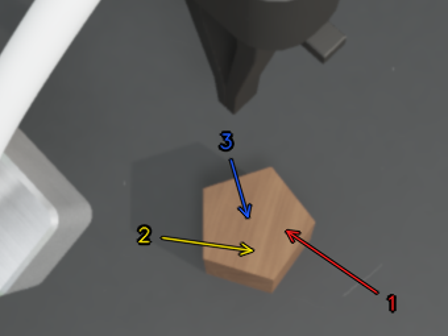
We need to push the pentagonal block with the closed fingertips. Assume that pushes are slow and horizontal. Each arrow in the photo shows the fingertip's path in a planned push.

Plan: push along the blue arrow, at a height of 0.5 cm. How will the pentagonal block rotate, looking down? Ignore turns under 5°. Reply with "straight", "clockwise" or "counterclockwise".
straight
